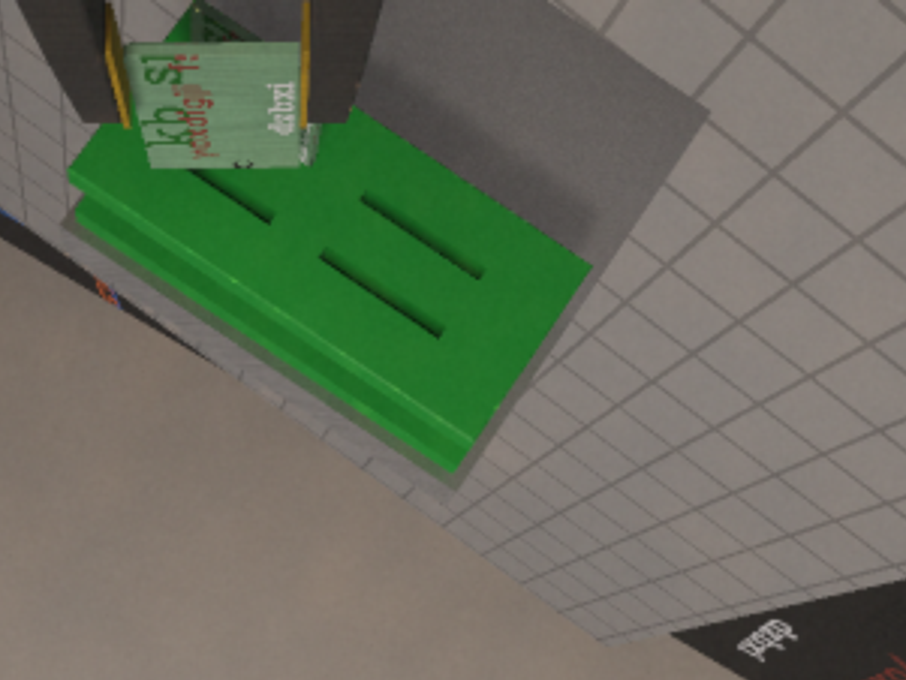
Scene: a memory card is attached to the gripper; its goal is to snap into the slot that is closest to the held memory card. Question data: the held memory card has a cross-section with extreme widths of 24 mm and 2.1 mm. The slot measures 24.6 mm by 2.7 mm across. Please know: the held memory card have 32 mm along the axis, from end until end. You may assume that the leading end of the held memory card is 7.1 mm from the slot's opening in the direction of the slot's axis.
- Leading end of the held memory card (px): (225, 162)
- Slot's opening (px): (212, 178)
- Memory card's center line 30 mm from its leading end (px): (212, 57)
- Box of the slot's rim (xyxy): [147, 131, 277, 225]
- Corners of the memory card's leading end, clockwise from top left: (151, 156), (298, 155), (298, 168), (151, 168)
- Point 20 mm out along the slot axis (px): (213, 104)
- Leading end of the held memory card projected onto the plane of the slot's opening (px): (224, 186)

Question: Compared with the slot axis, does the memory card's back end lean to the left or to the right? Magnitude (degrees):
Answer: Left, 4 degrees

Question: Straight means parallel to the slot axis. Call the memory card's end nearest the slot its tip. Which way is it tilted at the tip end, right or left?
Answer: right

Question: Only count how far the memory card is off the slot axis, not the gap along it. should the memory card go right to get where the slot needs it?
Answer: no

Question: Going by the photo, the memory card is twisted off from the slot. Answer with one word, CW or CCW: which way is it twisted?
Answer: CCW

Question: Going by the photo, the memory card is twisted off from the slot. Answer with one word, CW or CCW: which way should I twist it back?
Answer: CW

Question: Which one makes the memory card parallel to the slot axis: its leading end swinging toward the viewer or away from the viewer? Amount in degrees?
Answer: Toward, 6 degrees

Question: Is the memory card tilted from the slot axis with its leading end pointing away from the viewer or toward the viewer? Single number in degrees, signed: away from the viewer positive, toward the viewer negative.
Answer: +6

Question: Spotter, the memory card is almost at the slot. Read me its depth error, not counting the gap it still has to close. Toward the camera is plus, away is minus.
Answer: +1 mm

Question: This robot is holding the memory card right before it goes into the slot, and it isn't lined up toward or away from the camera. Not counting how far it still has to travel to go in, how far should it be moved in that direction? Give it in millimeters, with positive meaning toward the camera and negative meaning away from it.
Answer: -1 mm
